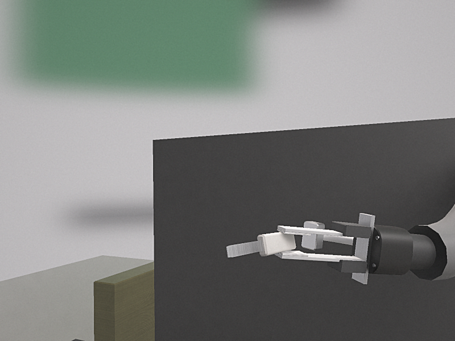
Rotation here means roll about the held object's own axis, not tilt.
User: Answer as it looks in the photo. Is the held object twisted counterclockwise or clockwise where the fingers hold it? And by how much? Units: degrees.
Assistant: 18.3 deg counterclockwise

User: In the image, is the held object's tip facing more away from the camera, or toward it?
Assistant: toward

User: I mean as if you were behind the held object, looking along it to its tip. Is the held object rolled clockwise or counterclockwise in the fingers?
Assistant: clockwise

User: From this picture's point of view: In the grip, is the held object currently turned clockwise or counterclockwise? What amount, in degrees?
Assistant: 18.3 deg counterclockwise

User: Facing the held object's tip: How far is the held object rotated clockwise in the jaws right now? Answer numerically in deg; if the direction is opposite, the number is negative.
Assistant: -18.3
